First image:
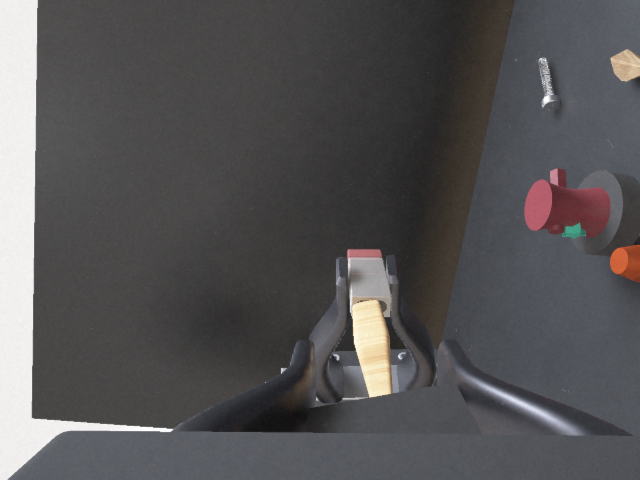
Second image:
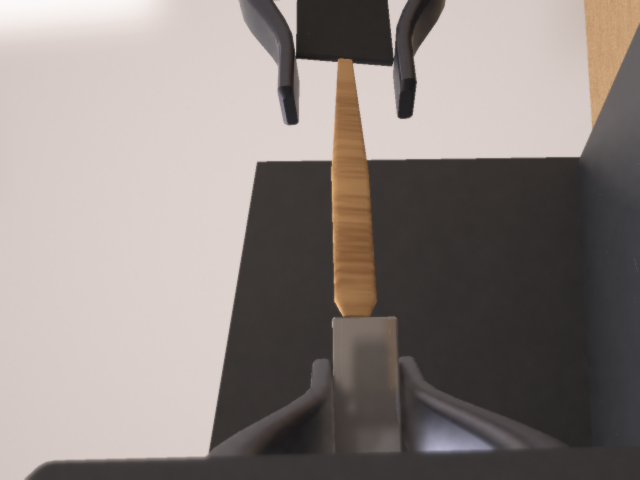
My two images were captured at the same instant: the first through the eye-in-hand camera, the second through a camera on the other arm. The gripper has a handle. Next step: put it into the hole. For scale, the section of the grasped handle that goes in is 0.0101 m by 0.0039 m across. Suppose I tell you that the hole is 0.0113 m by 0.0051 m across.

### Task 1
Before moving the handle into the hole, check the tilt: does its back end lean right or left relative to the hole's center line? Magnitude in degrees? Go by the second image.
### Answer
Left, 1 degree
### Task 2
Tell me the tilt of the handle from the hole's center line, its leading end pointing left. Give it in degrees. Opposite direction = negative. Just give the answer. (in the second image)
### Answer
-1
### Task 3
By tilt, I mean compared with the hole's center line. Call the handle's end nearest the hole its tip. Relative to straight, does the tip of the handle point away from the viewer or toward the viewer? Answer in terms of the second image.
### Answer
toward
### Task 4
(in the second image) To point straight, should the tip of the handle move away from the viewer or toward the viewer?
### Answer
away
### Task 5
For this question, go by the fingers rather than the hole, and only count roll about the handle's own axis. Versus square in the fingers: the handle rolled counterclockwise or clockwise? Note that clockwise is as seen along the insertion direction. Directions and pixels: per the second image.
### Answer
Counterclockwise
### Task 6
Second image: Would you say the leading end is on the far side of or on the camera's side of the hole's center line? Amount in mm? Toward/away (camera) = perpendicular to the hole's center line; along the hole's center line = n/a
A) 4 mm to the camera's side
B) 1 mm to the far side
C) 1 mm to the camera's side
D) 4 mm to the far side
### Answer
B
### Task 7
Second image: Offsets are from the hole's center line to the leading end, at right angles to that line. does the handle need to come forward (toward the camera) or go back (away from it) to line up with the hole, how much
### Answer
forward, 1 mm
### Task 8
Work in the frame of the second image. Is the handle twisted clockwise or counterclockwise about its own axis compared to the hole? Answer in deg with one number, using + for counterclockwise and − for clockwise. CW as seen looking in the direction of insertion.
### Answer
+13
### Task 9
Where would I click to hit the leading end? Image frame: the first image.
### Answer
(365, 304)
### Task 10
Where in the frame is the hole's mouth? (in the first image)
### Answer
(371, 306)
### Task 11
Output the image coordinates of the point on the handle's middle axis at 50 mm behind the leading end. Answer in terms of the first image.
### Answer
(373, 349)
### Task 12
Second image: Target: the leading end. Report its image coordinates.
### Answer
(356, 317)
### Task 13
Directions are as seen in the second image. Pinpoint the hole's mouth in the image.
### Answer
(365, 318)
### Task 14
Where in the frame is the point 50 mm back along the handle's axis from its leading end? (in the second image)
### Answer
(348, 145)
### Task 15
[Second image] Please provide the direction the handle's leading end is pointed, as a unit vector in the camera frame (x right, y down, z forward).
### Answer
[0.01, 0.88, -0.47]
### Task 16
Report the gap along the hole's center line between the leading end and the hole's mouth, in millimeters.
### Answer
0 mm
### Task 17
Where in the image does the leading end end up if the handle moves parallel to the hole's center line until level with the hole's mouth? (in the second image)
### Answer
(356, 319)
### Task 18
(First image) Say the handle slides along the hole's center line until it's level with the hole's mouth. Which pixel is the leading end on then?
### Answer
(365, 303)
